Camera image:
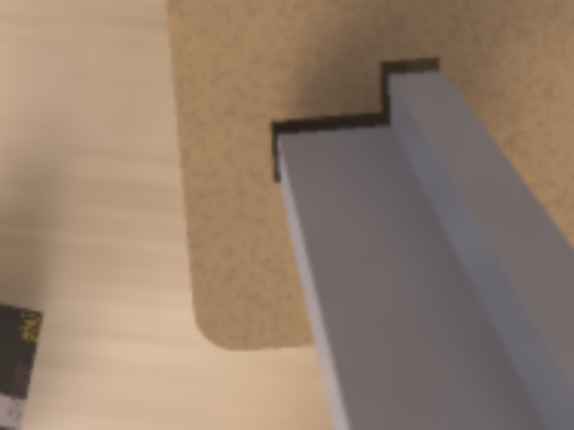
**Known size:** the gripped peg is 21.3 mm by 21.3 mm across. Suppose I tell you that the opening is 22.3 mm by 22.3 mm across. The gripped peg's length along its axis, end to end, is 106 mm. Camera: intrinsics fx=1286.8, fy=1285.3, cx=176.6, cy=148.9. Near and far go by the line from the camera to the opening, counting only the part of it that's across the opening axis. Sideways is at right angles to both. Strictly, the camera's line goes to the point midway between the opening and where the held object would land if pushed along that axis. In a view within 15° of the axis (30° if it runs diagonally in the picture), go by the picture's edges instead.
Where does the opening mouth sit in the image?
x=356, y=145
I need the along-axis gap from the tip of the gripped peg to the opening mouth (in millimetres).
2.5 mm
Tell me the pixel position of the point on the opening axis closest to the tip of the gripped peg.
x=359, y=151
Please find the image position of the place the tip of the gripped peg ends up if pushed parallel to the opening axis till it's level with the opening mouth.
x=357, y=147
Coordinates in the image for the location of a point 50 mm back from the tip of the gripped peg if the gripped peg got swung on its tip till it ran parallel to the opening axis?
x=437, y=329
